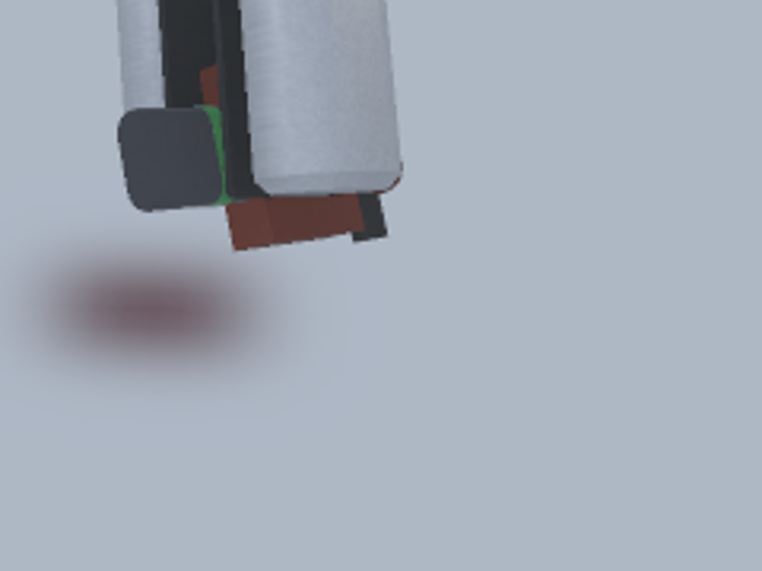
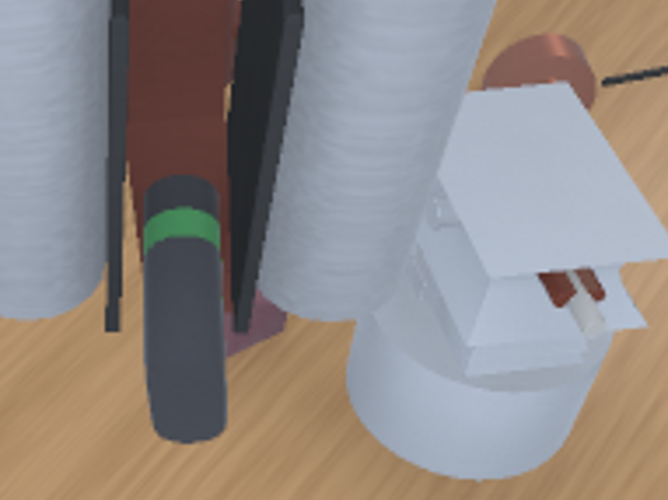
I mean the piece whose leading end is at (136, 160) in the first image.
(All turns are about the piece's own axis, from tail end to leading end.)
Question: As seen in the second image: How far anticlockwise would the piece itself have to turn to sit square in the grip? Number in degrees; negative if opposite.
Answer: -7
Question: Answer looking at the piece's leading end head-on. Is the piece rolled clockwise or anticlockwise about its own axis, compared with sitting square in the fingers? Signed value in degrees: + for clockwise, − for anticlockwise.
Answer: -7
